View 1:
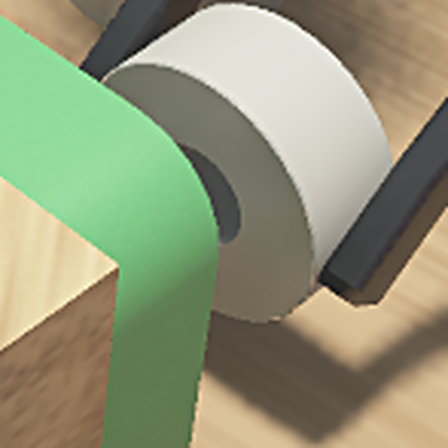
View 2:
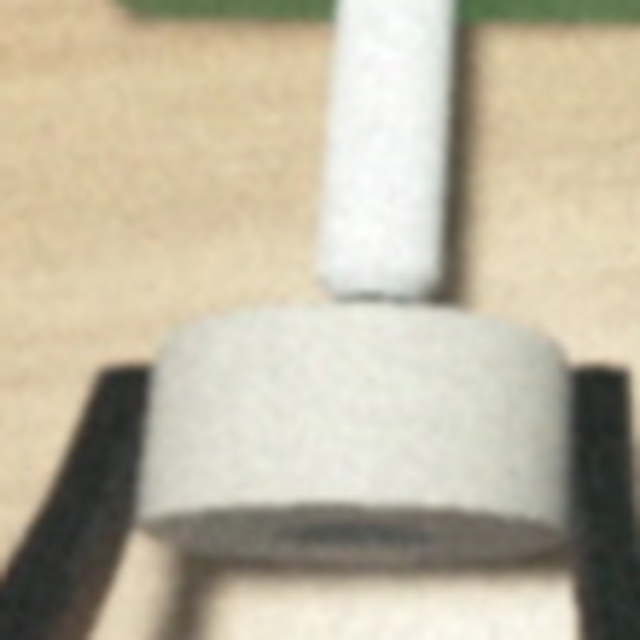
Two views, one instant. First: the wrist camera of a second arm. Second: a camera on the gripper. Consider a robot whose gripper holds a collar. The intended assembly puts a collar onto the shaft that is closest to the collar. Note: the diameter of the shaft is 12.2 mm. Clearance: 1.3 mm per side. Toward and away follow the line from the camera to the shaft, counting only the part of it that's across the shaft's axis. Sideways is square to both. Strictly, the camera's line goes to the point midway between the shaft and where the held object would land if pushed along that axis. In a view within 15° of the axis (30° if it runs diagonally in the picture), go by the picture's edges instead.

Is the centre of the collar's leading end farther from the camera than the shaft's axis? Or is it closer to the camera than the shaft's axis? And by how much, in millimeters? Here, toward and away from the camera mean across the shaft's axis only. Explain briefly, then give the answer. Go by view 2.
View 2: leading end at (366, 354), shaft at (375, 302)
View 1: leading end at (196, 194), shaft at (161, 242)
Let g be the gap along the axis, d the offset away from view 2's camera, and s the offset to the right in view 2
s ≈ -0.5 mm
In view 2 it looks 4.8 mm out along the axis: 0.97 g + 0.24 d = 4.8
In view 1 it looks 7.1 mm out along the axis: 0.84 g - 0.43 d - 0.33 s = 7.1
Solving: g = 6.0 mm, d = -4.4 mm
So: Closer, 4.4 mm
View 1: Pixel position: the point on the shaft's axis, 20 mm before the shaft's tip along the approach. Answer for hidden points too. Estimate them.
(264, 168)
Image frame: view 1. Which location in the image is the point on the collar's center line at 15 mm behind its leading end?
(272, 137)
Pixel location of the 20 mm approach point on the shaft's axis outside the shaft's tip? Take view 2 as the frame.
(360, 520)
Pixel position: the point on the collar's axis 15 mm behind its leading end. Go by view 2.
(355, 525)
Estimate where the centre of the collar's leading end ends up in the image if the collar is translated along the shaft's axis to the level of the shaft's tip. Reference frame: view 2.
(371, 290)
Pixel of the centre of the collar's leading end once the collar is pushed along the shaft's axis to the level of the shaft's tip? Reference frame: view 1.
(164, 217)
